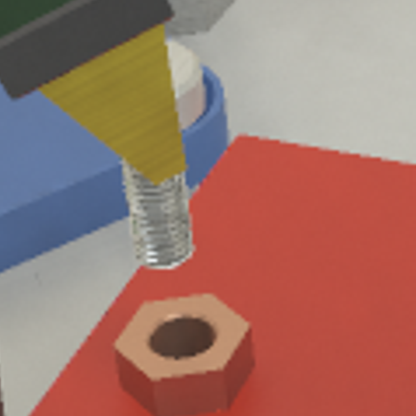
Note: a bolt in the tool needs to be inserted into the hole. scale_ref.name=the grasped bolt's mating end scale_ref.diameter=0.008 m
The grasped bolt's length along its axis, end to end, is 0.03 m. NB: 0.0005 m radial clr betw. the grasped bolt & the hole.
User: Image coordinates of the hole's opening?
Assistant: (182, 335)

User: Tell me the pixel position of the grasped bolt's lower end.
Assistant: (164, 252)

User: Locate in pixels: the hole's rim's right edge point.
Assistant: (214, 330)

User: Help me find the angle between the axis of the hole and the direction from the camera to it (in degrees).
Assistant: 50 degrees

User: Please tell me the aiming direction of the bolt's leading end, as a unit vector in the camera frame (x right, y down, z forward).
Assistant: [0.01, 0.78, 0.62]

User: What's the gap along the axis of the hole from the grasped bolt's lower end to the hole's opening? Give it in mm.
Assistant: 13.7 mm

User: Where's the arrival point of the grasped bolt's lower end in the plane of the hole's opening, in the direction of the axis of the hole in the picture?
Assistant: (176, 330)

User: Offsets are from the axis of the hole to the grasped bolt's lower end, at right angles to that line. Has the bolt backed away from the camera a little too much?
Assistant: Yes
